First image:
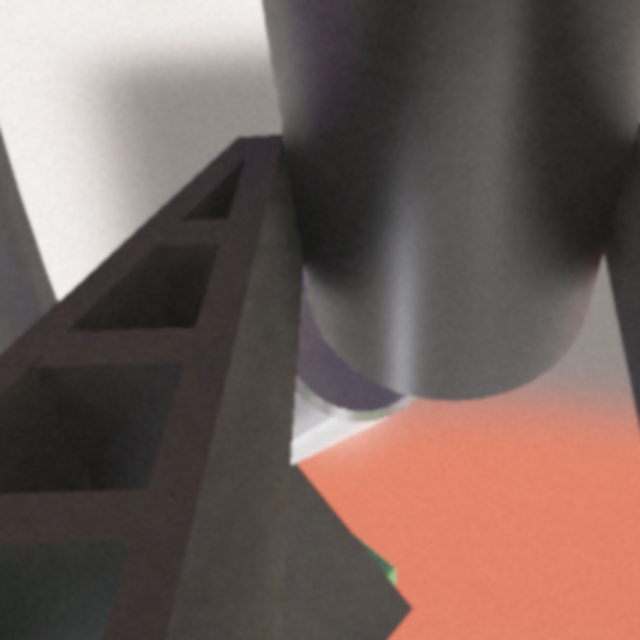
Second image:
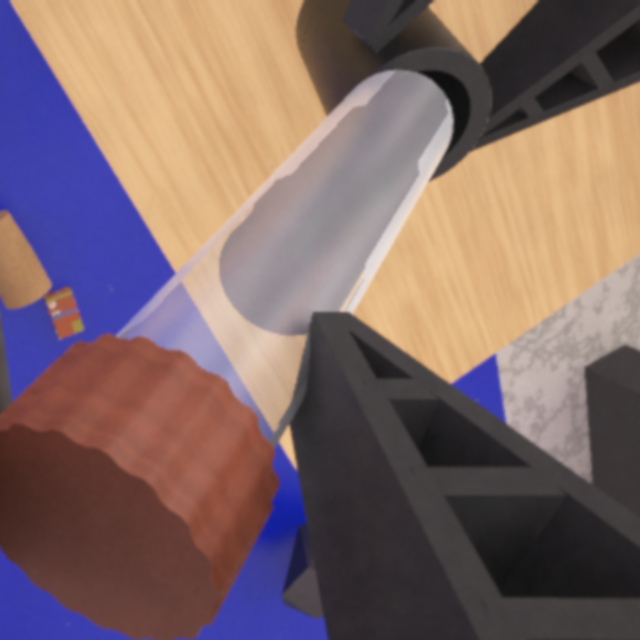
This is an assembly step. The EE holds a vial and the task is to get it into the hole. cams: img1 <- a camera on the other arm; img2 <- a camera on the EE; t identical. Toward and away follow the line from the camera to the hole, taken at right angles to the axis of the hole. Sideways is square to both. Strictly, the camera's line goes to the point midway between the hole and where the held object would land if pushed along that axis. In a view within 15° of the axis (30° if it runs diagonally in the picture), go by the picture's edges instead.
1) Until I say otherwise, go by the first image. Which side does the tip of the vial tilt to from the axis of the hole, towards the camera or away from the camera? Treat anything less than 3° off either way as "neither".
towards

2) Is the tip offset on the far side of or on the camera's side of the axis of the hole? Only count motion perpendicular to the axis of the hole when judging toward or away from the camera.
far side

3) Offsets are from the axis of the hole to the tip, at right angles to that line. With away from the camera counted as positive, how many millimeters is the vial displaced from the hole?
2 mm
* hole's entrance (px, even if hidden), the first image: (448, 279)
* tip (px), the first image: (358, 334)
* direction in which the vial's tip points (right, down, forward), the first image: [0.40, -0.36, -0.85]
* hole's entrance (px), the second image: (415, 124)
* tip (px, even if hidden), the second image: (393, 127)
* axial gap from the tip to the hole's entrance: 1.4 cm
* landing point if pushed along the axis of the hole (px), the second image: (376, 98)
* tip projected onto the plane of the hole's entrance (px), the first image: (352, 265)

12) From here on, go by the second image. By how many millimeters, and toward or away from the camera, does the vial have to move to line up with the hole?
11 mm away from the camera.

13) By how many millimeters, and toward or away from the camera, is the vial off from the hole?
11 mm toward the camera.

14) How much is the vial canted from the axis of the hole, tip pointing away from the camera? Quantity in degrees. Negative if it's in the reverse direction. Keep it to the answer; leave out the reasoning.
22.1
